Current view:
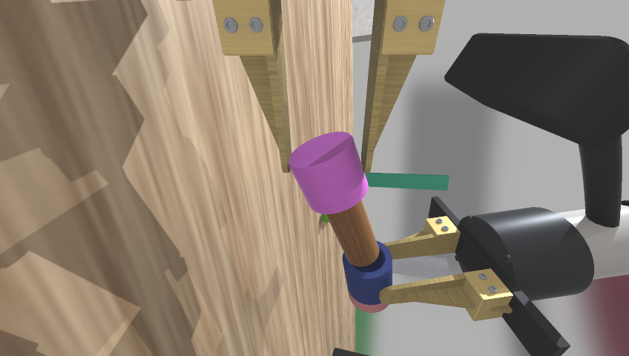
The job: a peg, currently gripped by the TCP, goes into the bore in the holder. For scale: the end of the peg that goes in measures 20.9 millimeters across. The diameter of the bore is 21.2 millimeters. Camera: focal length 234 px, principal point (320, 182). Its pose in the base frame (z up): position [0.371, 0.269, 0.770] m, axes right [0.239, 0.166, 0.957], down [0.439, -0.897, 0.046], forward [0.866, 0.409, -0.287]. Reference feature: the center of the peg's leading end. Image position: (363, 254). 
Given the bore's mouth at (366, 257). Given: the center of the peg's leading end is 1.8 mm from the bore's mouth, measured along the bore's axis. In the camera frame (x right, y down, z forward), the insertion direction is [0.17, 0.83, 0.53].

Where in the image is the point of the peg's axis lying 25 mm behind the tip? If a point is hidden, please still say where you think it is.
(351, 226)
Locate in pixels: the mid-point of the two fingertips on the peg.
(326, 170)
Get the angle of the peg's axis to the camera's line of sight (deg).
41
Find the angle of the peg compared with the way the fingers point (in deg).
21
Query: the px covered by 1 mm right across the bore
1.6
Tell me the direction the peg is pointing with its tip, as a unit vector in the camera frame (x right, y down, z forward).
[0.36, 0.79, 0.50]
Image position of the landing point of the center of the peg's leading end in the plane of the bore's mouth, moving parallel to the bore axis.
(363, 256)
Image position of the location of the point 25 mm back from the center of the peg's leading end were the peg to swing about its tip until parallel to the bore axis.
(360, 225)
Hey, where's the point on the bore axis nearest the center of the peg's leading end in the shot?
(366, 255)
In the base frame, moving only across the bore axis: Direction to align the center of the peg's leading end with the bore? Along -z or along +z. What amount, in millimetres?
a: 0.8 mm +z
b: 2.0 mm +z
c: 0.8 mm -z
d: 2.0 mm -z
b
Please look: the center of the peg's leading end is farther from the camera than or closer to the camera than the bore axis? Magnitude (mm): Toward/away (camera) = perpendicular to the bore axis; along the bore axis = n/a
0.9 mm farther
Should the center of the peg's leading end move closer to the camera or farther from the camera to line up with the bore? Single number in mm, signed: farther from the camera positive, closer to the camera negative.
-0.9
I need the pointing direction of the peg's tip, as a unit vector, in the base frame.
[0.86, -0.45, 0.24]
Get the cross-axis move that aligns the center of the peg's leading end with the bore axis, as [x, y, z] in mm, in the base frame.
[-0.3, -0.4, 2.0]
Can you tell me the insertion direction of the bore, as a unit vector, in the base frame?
[0.86, -0.50, 0.05]
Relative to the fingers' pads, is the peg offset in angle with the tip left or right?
right
